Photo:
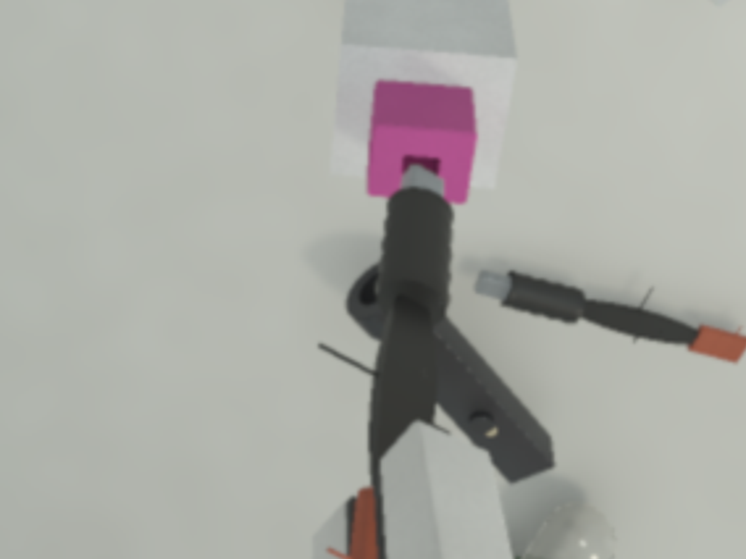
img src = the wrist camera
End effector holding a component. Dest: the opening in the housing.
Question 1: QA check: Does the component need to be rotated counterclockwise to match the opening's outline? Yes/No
Yes
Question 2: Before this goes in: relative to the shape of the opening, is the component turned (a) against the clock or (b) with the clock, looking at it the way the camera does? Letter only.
b
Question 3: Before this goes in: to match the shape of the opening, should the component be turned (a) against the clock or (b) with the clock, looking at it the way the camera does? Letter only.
a
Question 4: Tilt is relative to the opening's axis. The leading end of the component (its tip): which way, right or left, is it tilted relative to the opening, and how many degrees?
Right, 3.8°
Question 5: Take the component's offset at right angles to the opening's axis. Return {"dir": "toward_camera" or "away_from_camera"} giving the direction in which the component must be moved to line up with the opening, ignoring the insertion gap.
{"dir": "away_from_camera"}
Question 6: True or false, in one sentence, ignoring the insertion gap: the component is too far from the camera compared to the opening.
False, it is not too far from the camera.
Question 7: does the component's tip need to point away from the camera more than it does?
yes
